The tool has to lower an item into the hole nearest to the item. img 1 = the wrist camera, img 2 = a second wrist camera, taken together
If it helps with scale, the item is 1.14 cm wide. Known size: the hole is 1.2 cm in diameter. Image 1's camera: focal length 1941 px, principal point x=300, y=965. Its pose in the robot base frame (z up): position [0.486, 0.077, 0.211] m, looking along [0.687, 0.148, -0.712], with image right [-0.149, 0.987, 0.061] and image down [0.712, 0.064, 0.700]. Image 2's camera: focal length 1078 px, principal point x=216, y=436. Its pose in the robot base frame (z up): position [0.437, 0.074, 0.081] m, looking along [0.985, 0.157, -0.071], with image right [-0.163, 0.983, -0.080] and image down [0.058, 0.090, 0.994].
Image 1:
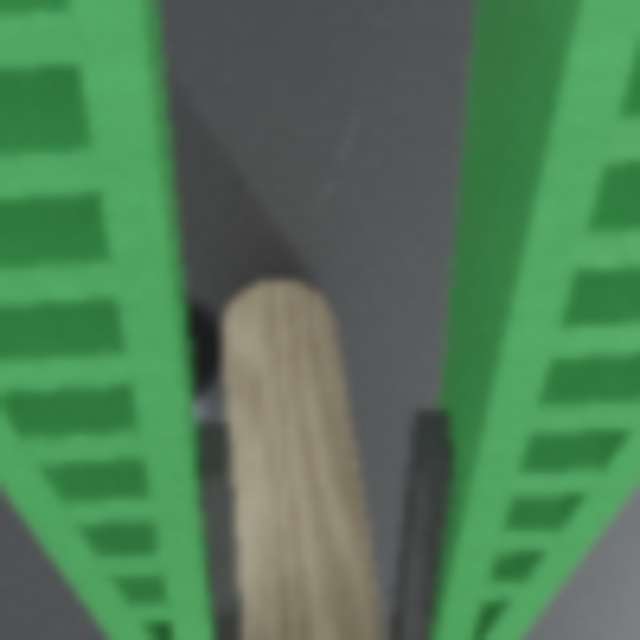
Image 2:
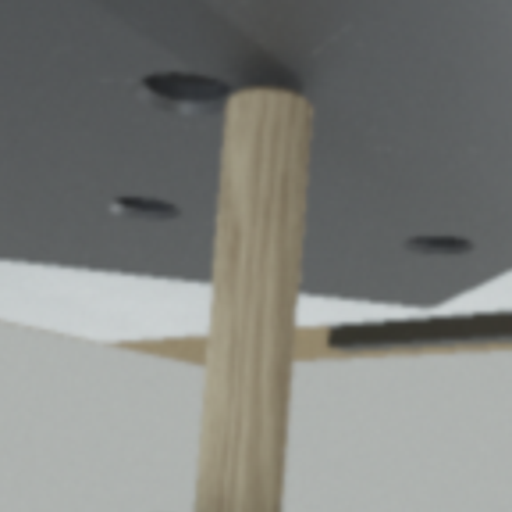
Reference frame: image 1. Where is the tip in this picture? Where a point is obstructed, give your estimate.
x=278, y=330
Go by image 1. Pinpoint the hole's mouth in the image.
x=167, y=361
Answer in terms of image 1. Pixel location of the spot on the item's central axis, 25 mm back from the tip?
x=293, y=457
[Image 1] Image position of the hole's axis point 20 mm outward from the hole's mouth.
x=169, y=461
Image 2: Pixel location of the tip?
x=270, y=100
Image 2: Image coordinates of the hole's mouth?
x=185, y=94
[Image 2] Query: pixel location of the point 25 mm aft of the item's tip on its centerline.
x=255, y=286
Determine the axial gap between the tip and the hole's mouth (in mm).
1.3 mm
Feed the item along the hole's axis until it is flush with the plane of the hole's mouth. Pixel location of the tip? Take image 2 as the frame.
x=270, y=91
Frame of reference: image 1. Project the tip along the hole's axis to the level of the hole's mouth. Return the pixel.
x=277, y=324
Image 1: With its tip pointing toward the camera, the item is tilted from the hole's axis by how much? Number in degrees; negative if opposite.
0
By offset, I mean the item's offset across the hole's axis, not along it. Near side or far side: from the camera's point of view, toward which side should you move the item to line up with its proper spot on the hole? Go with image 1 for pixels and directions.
Far side
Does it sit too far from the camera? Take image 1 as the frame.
No.
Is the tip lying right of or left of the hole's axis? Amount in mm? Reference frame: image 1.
right, 11.5 mm
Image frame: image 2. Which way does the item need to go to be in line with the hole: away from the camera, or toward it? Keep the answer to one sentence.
It needs to go away from the camera.
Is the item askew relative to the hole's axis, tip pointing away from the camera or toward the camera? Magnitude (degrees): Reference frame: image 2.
0°
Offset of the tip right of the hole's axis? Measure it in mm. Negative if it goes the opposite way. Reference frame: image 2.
11.4
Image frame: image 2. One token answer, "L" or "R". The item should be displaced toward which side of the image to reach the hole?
L
